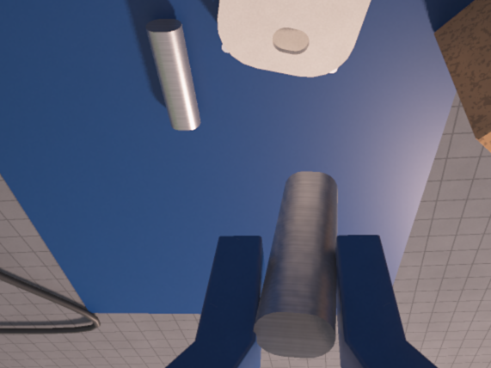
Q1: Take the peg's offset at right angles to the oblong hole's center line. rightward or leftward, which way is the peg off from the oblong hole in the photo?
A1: rightward

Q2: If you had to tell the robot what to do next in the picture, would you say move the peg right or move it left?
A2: I'd say move it left.

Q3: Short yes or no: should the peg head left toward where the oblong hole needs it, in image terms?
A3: Yes

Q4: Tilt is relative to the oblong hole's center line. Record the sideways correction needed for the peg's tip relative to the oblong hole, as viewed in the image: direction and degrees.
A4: Left, 4.8°

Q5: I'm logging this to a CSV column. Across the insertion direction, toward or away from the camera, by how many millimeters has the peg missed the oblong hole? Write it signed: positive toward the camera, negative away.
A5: 2.9

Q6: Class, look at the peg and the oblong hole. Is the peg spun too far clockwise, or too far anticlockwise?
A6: anticlockwise

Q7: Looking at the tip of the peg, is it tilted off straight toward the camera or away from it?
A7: Away

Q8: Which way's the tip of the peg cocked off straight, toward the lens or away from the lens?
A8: Away
